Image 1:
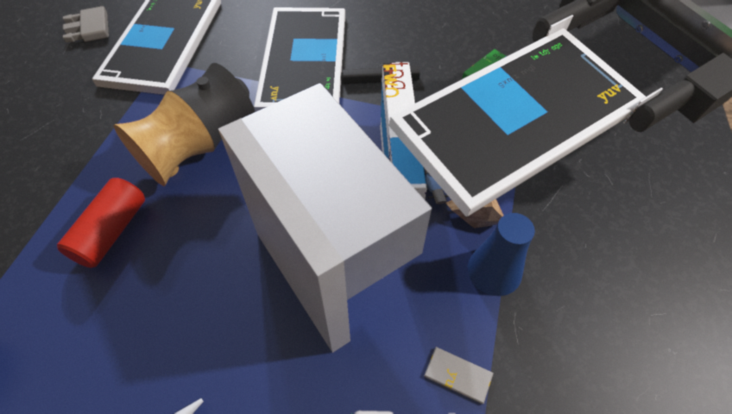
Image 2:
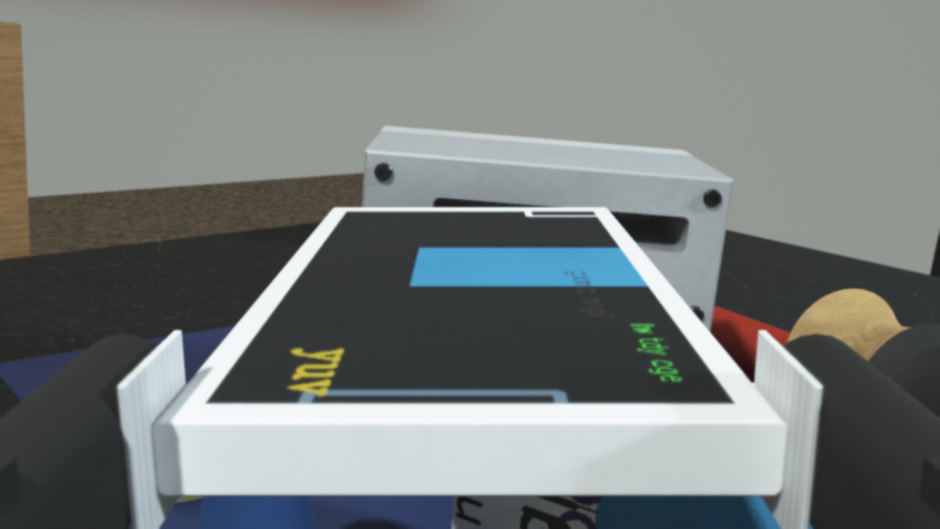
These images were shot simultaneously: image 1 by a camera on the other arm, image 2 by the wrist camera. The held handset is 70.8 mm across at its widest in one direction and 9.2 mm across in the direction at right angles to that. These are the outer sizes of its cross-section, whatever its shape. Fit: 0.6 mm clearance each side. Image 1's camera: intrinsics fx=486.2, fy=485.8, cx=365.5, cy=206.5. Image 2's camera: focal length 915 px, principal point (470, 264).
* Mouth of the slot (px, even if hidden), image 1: (366, 154)
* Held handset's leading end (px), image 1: (426, 164)
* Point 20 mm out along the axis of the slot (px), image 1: (396, 139)
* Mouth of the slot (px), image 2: (560, 225)
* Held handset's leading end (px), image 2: (470, 225)
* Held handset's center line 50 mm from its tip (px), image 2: (470, 272)
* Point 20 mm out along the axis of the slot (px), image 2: (567, 241)
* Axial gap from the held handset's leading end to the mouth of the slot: 21.6 mm
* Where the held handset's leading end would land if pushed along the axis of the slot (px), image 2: (469, 209)
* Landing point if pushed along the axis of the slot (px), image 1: (394, 182)

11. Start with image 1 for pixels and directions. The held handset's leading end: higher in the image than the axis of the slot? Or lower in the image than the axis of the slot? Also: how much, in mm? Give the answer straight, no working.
Lower, 20.4 mm

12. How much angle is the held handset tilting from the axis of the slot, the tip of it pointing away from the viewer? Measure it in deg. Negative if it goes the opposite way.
+0.8

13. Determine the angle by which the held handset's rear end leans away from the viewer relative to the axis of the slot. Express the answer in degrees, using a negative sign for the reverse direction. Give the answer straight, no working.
-0.8

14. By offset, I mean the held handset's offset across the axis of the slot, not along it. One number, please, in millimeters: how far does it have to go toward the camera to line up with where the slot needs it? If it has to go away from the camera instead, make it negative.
-15.7 mm

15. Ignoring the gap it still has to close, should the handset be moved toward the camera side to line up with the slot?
No

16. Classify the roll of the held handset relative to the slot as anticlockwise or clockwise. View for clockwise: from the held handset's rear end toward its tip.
Anticlockwise

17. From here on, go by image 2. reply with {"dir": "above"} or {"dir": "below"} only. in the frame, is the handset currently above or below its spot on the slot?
{"dir": "above"}

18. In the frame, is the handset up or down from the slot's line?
It's up from the line in the frame.
